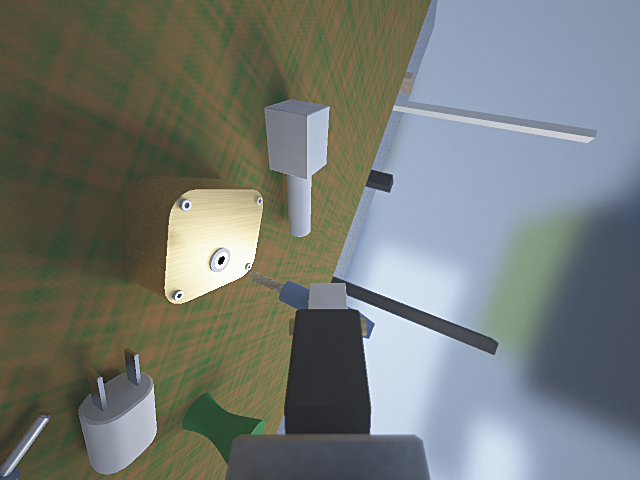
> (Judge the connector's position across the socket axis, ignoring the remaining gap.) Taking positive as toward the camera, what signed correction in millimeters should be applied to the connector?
+1.2 mm
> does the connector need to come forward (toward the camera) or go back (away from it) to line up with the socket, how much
forward, 1.2 mm
